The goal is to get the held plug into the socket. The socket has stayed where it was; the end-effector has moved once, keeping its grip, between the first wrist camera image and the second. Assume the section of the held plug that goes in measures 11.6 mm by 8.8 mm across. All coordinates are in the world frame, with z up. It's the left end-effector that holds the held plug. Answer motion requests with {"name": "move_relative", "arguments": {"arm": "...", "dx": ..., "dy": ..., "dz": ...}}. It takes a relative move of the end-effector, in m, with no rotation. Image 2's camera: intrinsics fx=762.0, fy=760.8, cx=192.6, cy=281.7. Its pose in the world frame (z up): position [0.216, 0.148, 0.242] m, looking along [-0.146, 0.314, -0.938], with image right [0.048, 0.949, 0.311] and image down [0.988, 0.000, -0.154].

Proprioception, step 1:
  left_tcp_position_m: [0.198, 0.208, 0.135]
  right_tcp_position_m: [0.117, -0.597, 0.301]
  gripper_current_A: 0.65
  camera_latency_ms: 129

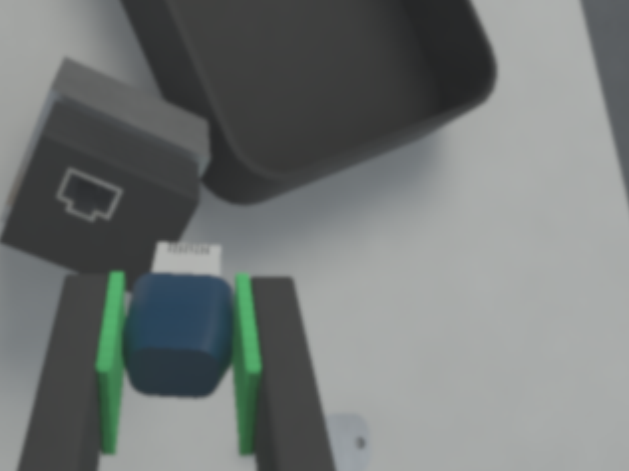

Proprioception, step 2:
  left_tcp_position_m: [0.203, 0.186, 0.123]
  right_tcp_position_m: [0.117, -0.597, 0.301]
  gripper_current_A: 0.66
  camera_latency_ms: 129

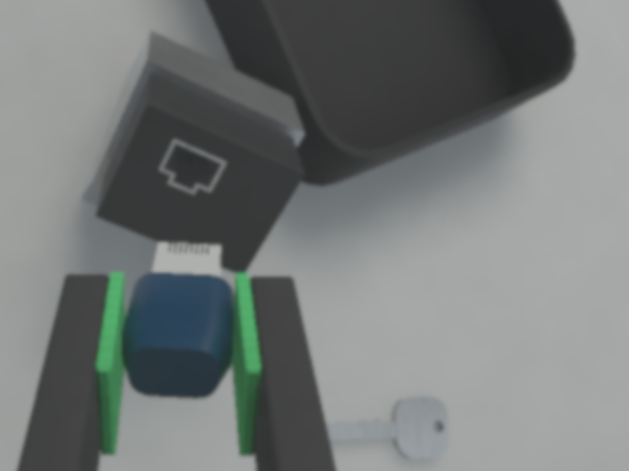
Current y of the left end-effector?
0.186 m
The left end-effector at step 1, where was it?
[0.198, 0.208, 0.135]
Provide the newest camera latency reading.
129 ms
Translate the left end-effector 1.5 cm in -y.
{"name": "move_relative", "arguments": {"arm": "left", "dx": 0.000, "dy": -0.015, "dz": 0.000}}
